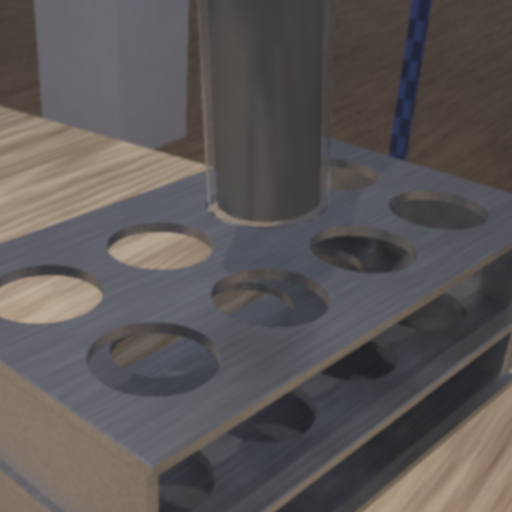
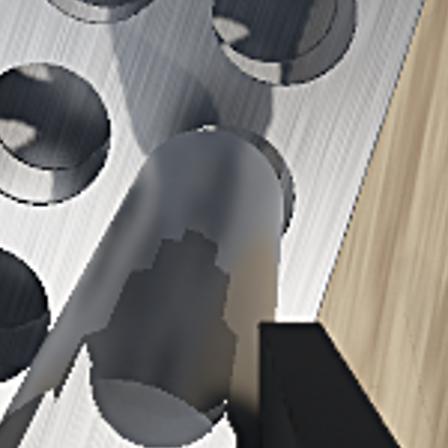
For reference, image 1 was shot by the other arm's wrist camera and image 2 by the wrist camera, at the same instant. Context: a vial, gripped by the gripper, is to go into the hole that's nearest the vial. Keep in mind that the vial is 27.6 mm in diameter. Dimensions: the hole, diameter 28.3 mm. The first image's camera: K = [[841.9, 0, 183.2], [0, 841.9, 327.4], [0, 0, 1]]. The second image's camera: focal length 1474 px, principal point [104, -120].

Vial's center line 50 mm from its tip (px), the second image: [185, 279]
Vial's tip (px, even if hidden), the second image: [207, 203]
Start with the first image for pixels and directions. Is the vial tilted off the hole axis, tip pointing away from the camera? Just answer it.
No
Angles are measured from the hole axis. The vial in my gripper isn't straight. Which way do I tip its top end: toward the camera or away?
Toward the camera.
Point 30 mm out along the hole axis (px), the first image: [280, 176]
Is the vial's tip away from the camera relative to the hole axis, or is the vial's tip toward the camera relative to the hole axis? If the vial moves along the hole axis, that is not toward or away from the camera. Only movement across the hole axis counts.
Away
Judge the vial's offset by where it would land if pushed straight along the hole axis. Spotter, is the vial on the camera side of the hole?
No
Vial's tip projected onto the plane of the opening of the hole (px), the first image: [262, 286]
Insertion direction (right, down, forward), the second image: [0.04, -0.01, 1.00]
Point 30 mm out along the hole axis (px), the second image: [229, 235]
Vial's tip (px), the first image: [268, 207]
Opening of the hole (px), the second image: [222, 196]
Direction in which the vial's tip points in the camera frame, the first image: [0.06, 0.87, 0.48]
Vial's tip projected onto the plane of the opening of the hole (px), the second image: [205, 179]
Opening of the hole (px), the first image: [270, 296]
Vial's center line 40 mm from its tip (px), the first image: [265, 25]
